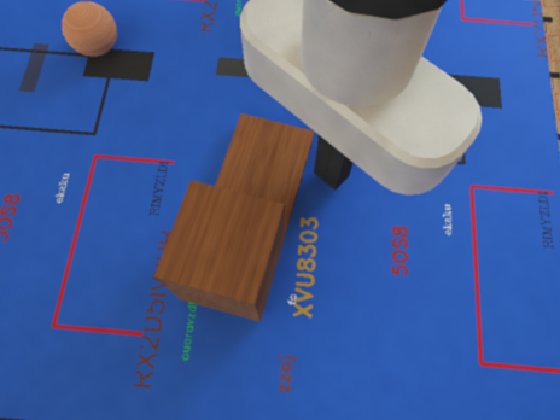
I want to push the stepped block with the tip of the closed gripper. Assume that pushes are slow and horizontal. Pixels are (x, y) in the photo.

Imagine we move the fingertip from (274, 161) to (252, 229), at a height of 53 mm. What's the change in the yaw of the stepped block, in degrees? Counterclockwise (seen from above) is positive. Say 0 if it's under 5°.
-16
